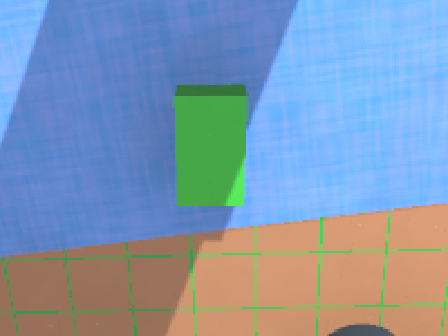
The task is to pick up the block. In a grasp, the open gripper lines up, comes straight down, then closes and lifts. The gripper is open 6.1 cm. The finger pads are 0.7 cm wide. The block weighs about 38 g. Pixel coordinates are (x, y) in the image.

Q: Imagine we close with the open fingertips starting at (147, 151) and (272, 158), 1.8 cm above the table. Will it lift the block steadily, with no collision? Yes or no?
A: Yes
